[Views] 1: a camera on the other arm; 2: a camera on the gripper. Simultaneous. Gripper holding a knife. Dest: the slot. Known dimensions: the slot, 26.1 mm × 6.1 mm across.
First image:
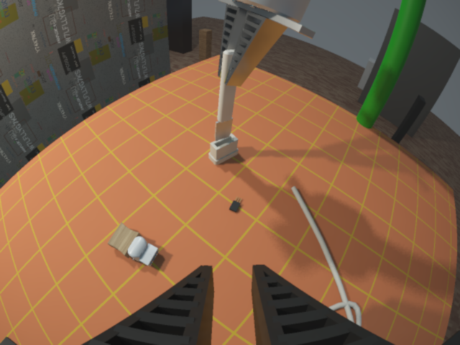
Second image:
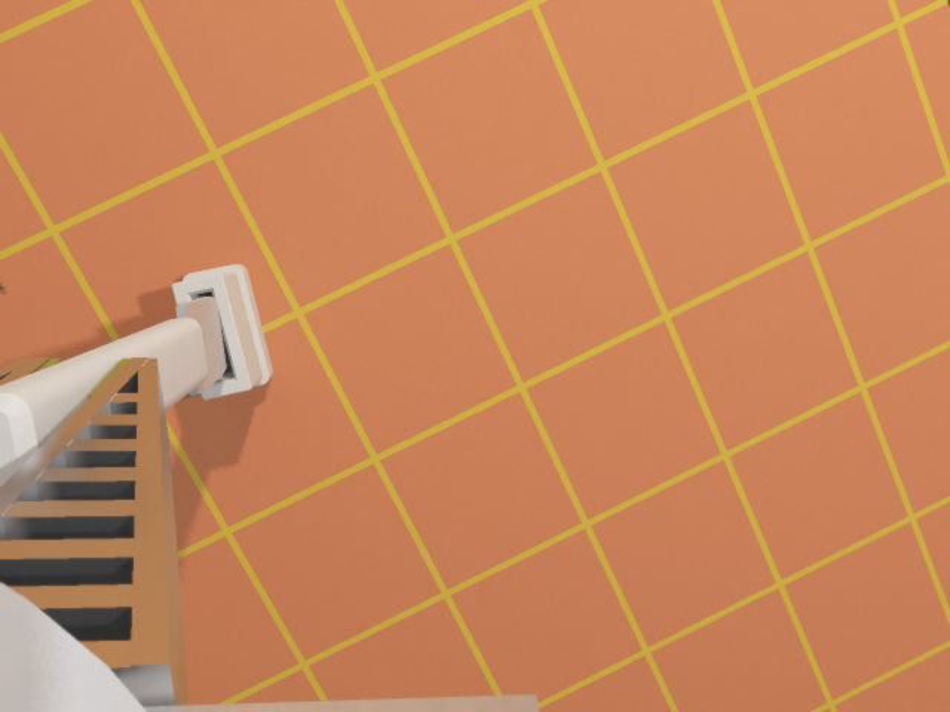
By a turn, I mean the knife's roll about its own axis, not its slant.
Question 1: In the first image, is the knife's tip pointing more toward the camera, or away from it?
away
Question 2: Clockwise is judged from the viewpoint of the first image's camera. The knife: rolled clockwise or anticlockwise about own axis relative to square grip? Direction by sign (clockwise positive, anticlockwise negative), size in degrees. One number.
-6
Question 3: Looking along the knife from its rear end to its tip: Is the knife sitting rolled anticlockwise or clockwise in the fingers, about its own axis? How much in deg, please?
6° anticlockwise
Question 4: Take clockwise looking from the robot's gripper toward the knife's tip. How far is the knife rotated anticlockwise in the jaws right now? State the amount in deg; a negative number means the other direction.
+6
